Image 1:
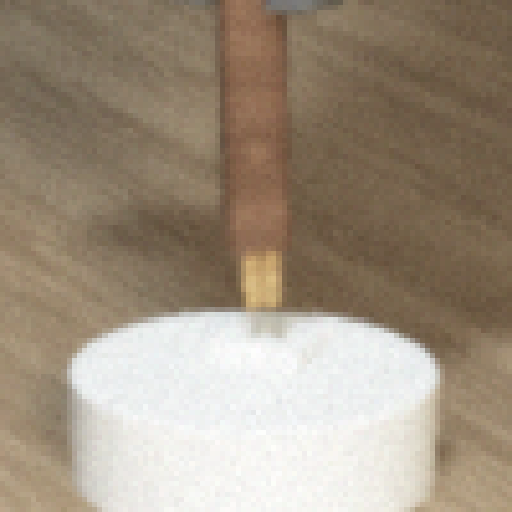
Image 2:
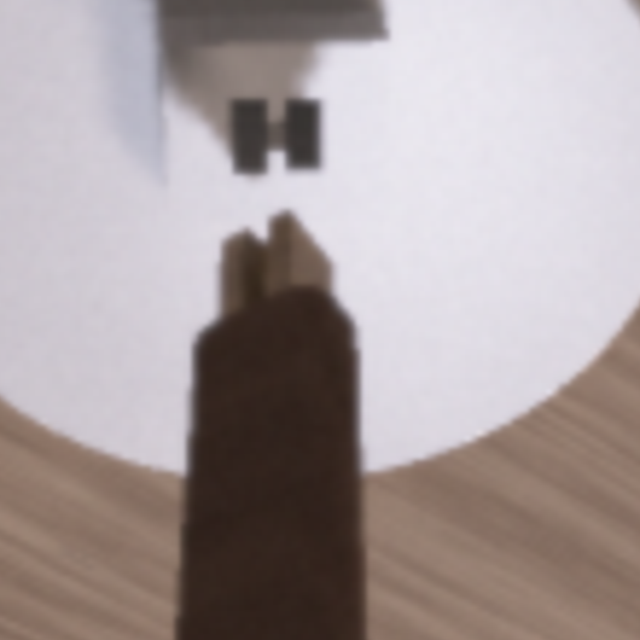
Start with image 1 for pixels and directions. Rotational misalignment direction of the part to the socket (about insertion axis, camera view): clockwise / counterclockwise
counterclockwise
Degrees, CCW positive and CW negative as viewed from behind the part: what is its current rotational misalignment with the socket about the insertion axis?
31°
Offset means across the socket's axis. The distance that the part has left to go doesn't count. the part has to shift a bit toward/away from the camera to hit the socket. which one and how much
away, 4 mm
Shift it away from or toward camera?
Away
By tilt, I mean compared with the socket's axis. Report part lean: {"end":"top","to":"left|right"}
{"end":"top","to":"left"}
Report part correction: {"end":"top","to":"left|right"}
{"end":"top","to":"right"}
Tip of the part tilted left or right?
Right
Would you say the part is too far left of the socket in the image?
Yes
